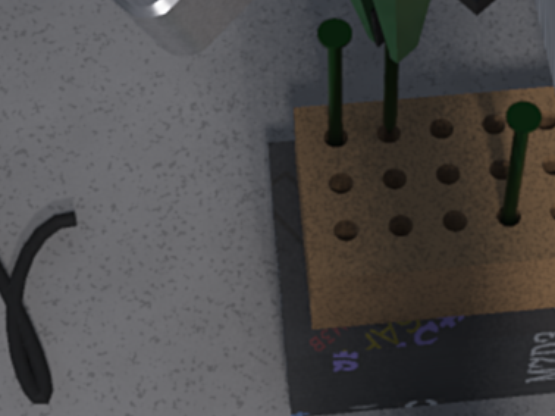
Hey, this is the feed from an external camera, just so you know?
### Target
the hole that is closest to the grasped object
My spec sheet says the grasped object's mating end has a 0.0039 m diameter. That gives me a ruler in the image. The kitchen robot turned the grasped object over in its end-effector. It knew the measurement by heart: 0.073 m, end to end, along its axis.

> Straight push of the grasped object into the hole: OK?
Yes. It's lined up and straight, so push it straight in.
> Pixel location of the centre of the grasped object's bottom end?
(389, 133)
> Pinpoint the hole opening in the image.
(388, 133)
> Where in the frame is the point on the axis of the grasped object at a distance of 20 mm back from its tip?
(390, 91)
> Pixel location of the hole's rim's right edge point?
(400, 133)
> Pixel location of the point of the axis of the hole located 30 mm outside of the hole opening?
(391, 69)
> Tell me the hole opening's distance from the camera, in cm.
49.1 cm
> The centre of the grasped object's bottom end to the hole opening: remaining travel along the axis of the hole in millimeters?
0.2 mm
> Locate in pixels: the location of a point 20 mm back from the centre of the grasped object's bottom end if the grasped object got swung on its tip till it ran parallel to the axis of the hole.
(390, 91)
